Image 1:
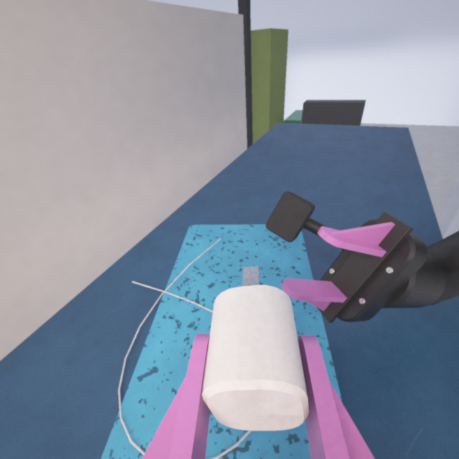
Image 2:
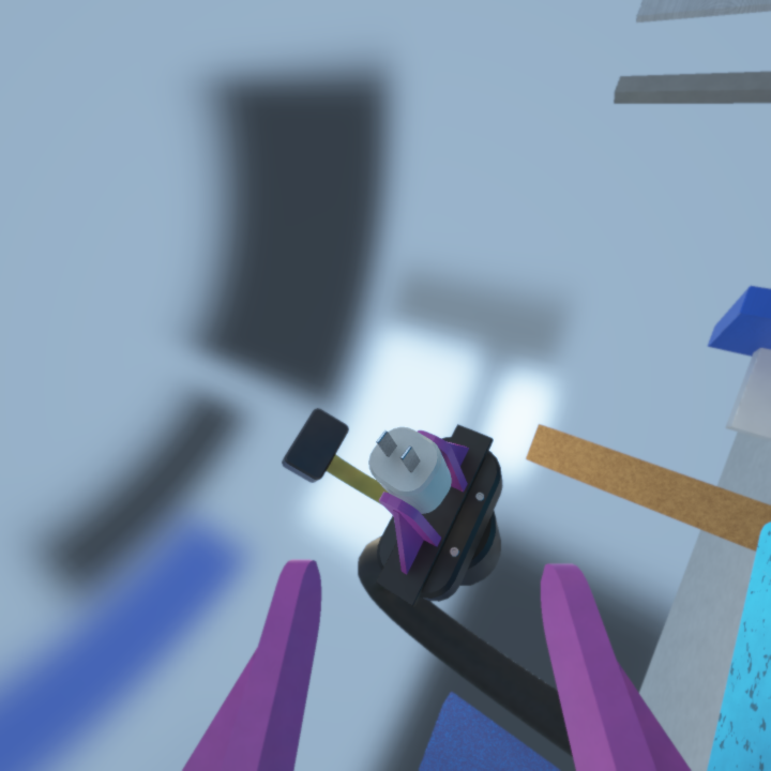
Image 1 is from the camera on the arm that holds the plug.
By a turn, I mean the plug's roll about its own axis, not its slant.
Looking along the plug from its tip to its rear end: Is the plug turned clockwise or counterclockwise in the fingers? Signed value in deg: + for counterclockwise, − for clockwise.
-8

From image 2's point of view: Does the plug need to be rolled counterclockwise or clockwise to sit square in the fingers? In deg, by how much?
8 degrees counterclockwise

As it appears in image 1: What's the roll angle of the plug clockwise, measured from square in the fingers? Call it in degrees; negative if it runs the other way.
-8

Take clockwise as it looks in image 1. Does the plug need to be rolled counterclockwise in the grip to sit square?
no
